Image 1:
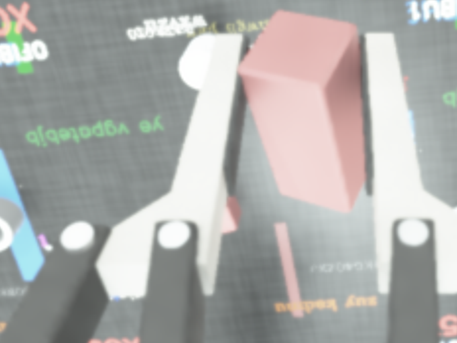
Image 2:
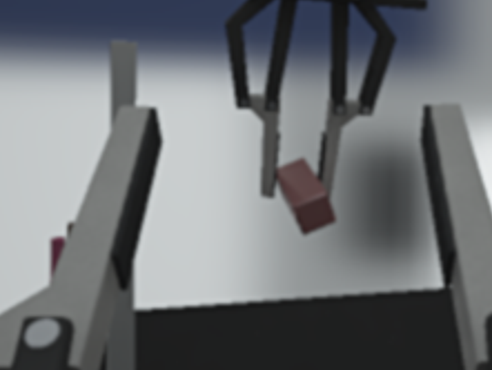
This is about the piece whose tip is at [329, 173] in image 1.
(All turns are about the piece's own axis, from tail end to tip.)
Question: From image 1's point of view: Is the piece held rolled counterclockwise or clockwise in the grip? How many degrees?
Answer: 23 deg clockwise
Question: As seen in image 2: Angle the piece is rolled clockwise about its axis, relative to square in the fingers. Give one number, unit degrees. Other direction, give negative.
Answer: -23
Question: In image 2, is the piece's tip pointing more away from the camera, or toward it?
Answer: Toward
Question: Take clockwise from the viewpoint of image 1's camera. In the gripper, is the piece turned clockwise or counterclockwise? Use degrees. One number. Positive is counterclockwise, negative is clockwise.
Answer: -23
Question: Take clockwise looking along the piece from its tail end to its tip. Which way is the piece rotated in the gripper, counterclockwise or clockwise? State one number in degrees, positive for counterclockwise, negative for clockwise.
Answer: -23
